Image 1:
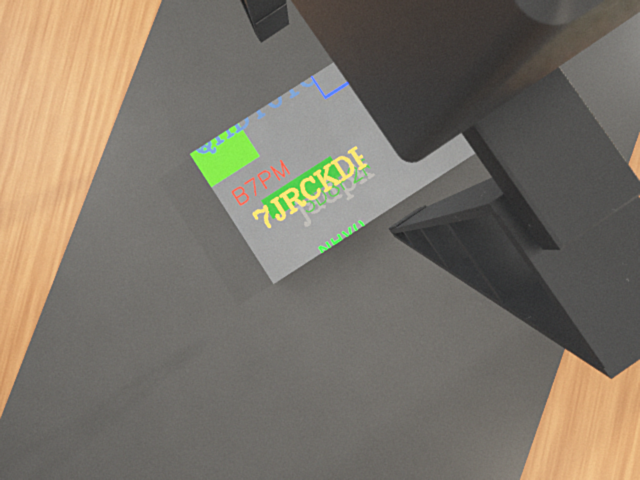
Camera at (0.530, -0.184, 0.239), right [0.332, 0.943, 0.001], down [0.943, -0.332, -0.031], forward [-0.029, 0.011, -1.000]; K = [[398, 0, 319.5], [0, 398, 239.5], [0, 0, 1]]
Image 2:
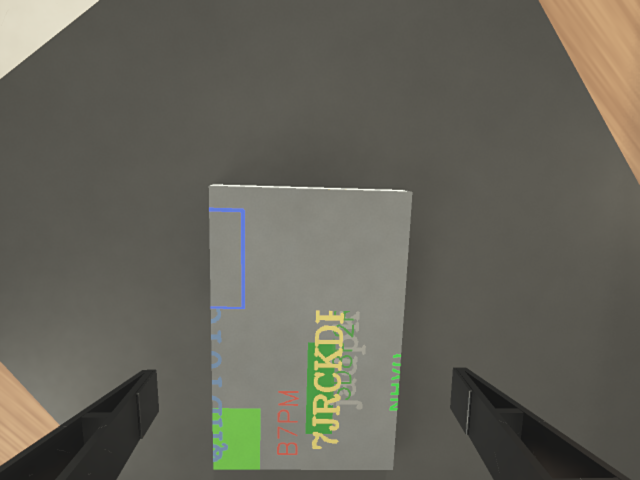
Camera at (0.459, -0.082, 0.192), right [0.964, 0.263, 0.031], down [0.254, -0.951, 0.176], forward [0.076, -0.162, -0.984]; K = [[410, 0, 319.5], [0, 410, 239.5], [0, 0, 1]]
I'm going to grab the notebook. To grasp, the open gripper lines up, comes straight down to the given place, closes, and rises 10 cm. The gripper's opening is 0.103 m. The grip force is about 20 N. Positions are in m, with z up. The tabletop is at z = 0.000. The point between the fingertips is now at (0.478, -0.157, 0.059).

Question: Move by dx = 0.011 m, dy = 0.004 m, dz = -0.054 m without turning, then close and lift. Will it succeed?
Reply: No

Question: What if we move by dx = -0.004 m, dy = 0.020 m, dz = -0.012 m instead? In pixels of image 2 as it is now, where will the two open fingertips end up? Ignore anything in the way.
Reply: (168, 322) and (446, 321)

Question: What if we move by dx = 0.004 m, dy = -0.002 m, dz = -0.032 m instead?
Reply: (192, 355) and (431, 353)
